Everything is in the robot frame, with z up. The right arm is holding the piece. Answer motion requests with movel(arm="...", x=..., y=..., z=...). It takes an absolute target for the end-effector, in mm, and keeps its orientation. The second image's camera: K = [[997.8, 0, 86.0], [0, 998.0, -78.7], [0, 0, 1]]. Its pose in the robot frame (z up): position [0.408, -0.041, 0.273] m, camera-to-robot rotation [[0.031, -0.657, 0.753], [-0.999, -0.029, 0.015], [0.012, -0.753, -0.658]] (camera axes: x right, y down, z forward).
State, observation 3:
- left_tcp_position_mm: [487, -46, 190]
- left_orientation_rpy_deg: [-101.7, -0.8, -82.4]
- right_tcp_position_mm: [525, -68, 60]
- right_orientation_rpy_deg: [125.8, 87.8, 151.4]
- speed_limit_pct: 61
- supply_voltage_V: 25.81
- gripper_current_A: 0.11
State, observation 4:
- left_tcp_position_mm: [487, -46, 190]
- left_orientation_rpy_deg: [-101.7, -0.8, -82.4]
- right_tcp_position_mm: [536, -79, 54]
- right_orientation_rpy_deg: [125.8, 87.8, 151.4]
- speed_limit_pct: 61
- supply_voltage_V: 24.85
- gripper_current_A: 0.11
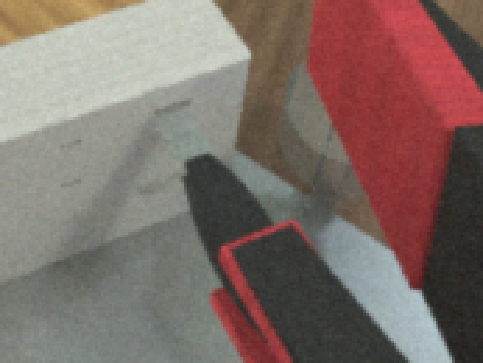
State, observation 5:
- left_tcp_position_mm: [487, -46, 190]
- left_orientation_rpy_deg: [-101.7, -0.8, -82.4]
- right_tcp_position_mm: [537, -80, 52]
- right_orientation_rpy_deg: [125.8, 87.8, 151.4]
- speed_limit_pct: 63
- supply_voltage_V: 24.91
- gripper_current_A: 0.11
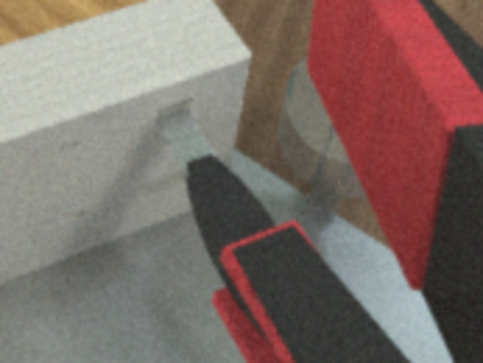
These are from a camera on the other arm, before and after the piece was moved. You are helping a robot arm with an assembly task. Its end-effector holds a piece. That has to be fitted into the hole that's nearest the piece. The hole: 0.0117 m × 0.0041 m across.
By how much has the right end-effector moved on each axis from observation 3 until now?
[12, -12, -8]
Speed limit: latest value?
63%
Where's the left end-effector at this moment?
[487, -46, 190]
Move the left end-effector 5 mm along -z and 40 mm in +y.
movel(arm="left", x=487, y=-6, z=185)
